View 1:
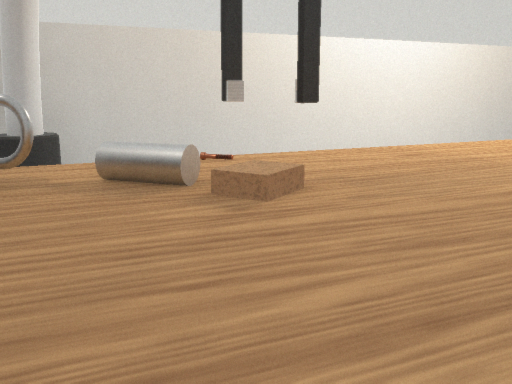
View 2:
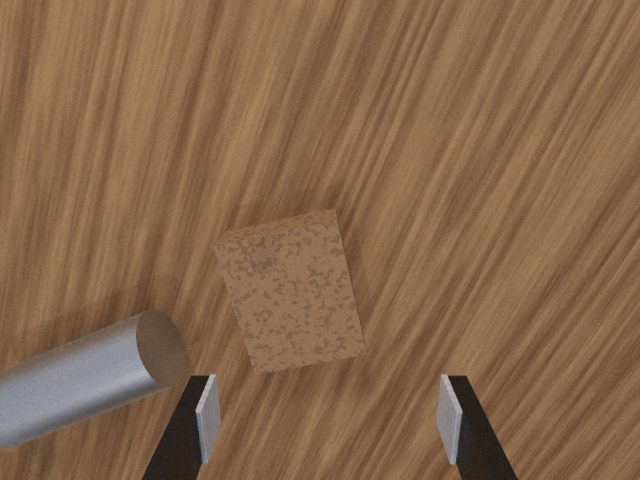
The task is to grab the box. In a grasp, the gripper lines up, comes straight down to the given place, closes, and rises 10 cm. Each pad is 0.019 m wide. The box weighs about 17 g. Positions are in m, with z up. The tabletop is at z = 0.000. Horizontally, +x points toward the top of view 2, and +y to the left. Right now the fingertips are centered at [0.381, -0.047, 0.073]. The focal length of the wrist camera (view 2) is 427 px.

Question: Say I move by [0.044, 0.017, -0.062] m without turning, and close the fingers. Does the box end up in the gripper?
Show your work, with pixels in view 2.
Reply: Open fingertips: [205, 212] and [369, 211]
Their height above the table: 0.011 m
Way in: clear.
The fingers overlap it by 0.010 m from their tips.
They meet a corner or a slope.
That's too steep for friction to hold.
Answer: No

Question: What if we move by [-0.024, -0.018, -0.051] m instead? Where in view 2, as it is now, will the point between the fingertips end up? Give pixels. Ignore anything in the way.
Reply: [366, 367]

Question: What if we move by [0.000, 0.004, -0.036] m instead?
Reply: [316, 336]
